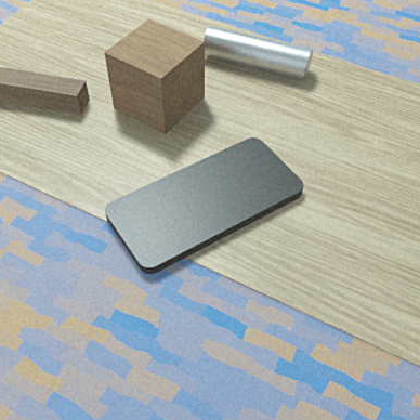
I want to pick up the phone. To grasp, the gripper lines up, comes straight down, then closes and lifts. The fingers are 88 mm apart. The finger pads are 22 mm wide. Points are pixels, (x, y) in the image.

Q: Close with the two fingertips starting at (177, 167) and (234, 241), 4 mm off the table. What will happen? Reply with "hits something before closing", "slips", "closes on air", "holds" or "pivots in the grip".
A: holds
